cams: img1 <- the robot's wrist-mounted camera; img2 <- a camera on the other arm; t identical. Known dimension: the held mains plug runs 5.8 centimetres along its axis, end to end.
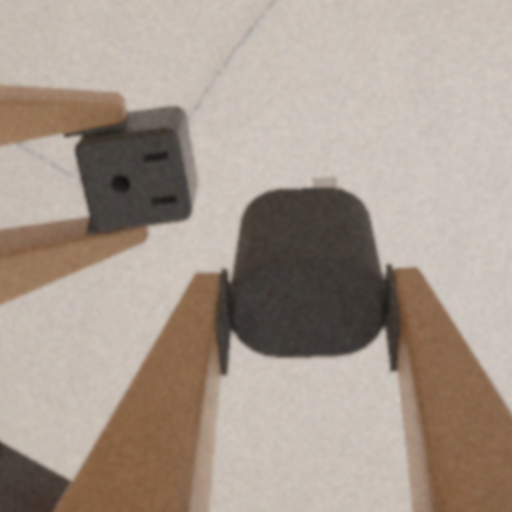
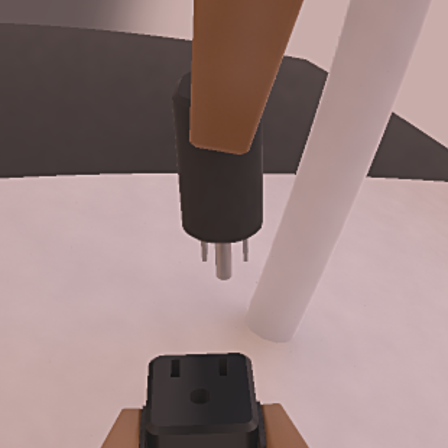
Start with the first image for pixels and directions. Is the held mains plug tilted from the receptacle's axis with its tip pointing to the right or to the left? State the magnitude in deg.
right, 2 deg
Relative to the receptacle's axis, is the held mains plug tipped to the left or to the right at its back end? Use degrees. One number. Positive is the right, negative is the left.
-2
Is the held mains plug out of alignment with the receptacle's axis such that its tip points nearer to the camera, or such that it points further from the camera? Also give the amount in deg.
further, 1 deg
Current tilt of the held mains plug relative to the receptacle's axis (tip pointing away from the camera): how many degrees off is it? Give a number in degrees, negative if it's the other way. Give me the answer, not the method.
1
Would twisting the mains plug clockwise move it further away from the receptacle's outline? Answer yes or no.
Yes
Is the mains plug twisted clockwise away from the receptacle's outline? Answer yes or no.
Yes
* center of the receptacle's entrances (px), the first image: [141, 181]
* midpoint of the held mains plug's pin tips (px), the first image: [305, 202]
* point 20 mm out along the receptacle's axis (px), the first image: [129, 211]
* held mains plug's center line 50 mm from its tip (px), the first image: [307, 294]
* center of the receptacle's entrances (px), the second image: [199, 380]
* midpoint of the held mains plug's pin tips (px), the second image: [224, 265]
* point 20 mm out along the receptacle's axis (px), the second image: [197, 319]
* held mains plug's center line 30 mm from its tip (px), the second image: [221, 177]
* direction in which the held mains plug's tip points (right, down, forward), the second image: [0.06, 0.76, 0.65]
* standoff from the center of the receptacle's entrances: 7.3 mm
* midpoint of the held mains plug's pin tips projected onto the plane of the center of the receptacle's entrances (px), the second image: [225, 285]
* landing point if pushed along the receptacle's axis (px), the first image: [304, 191]
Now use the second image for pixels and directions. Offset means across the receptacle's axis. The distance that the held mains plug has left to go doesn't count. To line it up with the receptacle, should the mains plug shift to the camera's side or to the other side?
the camera's side
